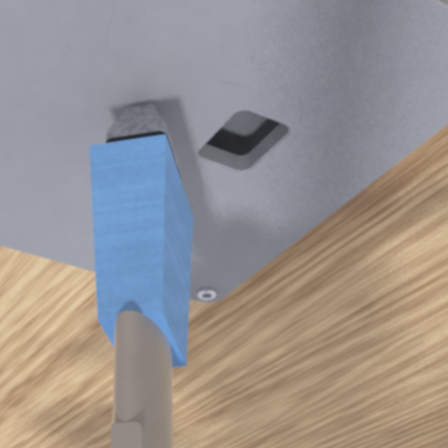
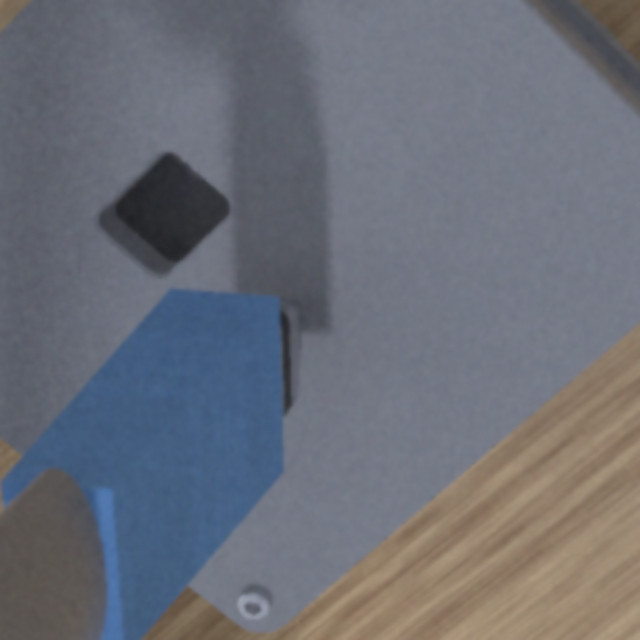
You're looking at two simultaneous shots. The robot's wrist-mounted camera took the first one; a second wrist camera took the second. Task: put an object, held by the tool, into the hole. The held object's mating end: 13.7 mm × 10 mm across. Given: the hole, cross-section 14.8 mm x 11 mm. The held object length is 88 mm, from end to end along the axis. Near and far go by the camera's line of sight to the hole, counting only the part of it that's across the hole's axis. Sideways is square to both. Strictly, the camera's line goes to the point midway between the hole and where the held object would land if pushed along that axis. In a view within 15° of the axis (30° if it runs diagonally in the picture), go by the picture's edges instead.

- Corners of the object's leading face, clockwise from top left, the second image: (259, 296), (300, 299), (301, 349), (260, 346)
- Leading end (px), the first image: (144, 119)
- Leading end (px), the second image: (280, 322)
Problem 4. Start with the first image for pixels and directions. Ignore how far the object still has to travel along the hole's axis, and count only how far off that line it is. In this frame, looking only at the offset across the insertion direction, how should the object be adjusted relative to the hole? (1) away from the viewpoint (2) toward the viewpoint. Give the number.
1
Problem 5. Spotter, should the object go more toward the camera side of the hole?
No
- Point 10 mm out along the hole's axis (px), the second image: (115, 251)
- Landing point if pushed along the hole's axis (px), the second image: (287, 315)
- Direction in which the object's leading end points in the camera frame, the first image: [0.01, -0.88, 0.48]
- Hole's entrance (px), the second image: (162, 215)
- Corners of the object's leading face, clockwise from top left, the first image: (124, 108), (154, 103), (163, 130), (134, 134)
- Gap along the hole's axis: 2.0 mm
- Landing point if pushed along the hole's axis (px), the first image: (144, 110)
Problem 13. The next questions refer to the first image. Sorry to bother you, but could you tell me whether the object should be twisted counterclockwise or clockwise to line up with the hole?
Clockwise
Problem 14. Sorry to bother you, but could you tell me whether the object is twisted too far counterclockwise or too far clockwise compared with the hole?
Counterclockwise
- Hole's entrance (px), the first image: (243, 143)
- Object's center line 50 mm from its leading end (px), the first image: (144, 391)
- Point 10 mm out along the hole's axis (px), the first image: (245, 189)
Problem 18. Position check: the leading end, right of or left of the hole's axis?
Left
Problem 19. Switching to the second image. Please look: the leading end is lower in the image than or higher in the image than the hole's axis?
Lower
